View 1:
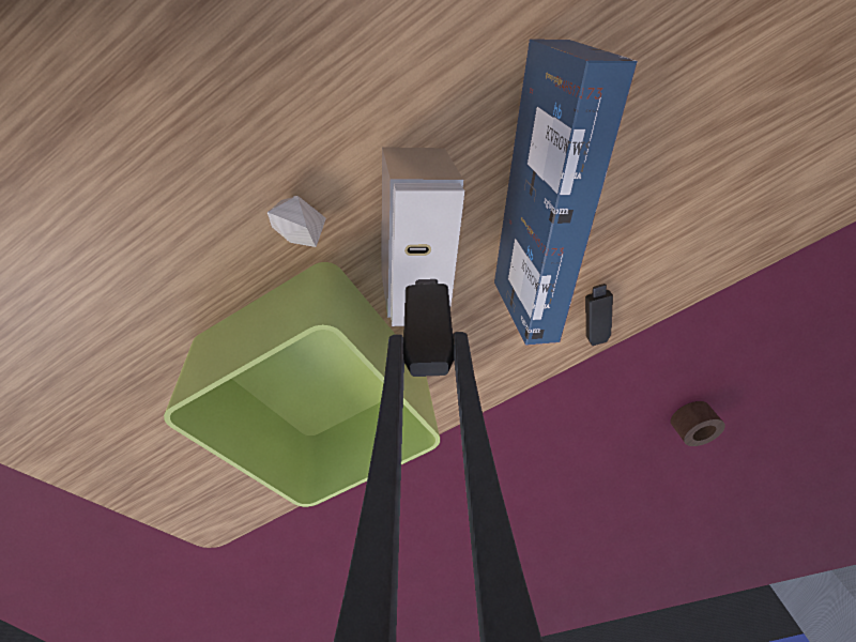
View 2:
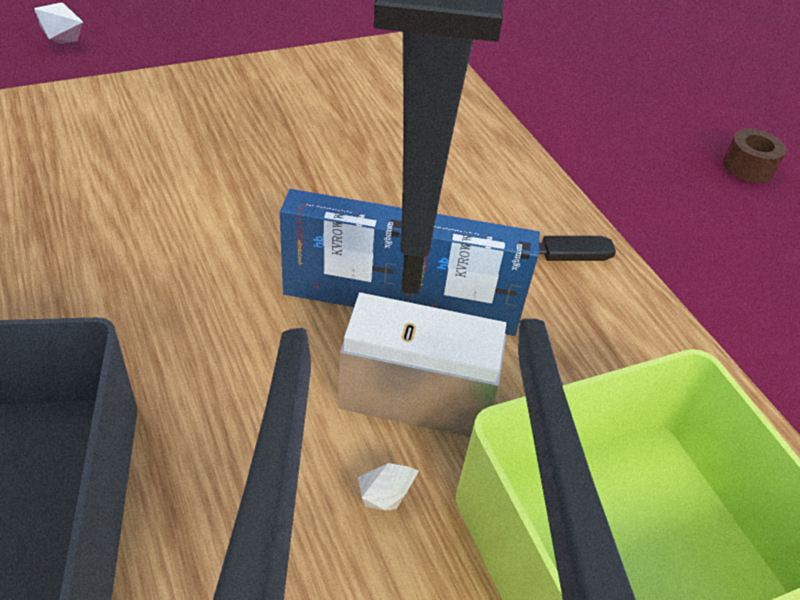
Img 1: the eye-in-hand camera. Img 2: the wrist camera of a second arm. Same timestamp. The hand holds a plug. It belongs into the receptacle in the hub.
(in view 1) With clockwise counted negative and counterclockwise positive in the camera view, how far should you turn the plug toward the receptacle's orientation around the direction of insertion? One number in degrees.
-6.1°
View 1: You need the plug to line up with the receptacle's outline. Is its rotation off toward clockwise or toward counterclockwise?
It's off toward counterclockwise.
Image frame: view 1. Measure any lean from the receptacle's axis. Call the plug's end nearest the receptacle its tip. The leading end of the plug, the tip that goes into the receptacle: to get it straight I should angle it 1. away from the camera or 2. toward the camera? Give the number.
2
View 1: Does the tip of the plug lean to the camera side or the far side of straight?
It leans to the far side, by 2.3°.
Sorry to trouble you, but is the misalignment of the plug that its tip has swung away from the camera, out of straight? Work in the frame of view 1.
Yes
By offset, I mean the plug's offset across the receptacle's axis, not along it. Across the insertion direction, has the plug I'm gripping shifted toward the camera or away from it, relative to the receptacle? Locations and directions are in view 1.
It has shifted toward the camera.
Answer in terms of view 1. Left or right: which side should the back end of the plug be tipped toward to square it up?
Right
